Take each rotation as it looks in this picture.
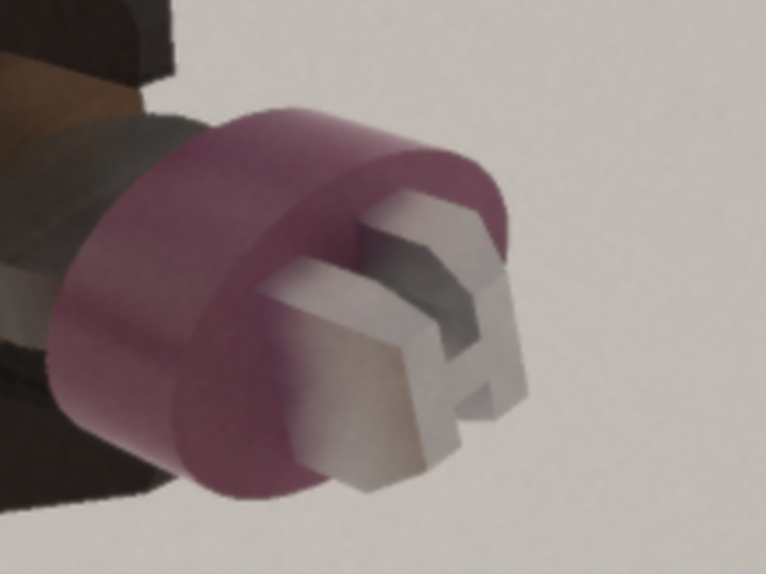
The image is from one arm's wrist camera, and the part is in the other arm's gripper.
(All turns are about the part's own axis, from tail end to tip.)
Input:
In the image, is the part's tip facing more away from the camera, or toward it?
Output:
Toward
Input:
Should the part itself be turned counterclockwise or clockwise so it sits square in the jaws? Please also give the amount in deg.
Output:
14.2° clockwise
